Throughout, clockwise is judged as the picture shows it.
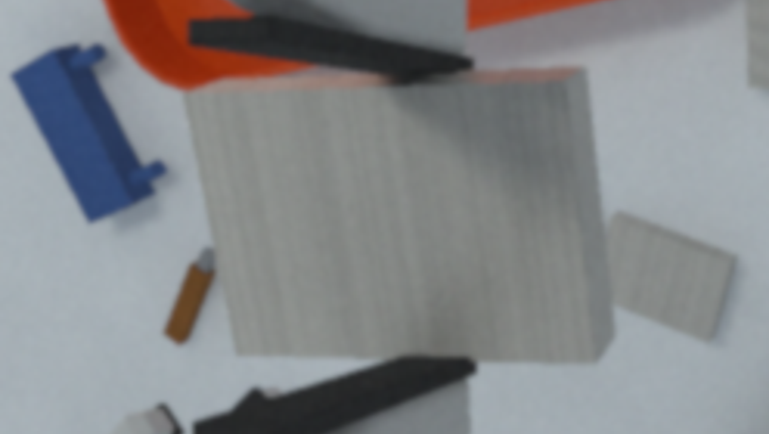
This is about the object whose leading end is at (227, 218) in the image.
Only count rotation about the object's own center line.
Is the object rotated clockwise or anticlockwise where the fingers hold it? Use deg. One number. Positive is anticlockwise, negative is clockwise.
16
